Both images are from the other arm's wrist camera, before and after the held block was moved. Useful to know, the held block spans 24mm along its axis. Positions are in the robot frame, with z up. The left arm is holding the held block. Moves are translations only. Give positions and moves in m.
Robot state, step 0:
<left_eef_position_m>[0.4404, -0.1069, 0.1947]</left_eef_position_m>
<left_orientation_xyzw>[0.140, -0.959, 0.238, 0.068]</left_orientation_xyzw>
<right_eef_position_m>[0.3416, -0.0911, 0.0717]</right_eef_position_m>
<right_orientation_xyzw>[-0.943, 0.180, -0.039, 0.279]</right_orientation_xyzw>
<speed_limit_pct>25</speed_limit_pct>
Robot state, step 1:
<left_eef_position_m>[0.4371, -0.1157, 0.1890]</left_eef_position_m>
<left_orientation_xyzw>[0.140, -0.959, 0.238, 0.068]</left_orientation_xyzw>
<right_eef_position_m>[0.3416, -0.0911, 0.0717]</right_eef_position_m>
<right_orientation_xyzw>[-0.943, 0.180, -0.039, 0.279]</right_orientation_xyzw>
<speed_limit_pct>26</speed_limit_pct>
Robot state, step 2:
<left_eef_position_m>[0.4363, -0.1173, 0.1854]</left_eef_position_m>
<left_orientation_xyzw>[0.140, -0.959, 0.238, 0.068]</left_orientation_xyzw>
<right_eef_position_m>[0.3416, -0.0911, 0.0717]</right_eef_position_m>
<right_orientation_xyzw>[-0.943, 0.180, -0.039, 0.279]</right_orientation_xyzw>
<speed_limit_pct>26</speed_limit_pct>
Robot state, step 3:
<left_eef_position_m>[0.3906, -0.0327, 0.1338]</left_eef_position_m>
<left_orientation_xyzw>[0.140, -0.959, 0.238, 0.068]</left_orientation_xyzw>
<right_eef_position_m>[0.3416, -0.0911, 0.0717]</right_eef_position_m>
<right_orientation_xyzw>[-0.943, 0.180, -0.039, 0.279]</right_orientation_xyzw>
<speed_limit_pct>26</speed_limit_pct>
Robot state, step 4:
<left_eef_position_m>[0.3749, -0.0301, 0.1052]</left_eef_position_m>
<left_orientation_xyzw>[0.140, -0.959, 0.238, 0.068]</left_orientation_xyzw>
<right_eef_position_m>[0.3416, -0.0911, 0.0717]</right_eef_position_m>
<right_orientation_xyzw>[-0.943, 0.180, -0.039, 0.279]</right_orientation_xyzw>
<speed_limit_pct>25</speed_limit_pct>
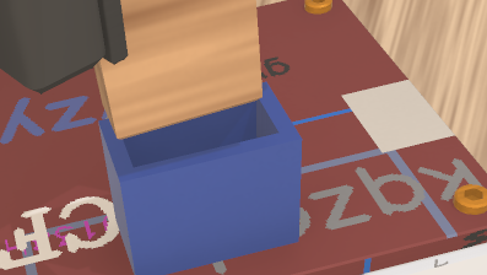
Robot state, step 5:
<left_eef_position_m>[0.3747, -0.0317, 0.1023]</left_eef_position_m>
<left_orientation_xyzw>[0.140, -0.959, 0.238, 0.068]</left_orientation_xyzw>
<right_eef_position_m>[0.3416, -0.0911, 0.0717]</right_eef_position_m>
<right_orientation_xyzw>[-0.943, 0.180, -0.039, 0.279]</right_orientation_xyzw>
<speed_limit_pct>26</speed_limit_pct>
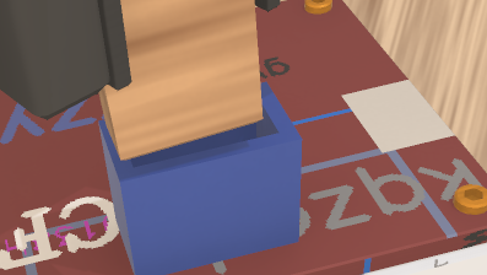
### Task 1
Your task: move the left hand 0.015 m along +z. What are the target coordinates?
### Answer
[0.3747, -0.0317, 0.1173]
